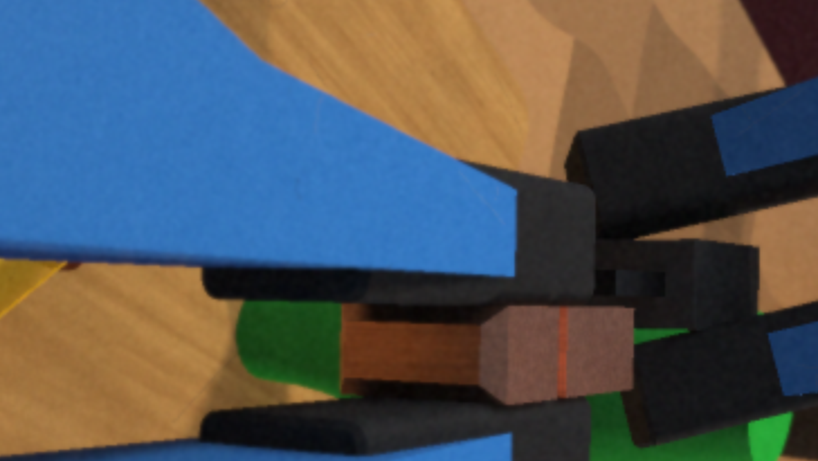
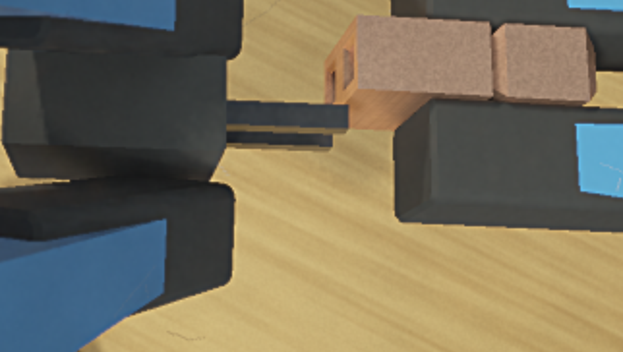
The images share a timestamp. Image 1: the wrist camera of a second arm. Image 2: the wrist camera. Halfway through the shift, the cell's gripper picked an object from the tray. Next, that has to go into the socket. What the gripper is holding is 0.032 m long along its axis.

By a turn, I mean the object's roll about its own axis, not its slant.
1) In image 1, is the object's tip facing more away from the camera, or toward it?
Toward
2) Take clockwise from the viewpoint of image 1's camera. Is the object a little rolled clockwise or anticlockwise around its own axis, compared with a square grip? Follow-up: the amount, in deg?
Clockwise, 16.0°
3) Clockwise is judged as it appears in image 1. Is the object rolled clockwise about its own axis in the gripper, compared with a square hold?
Yes
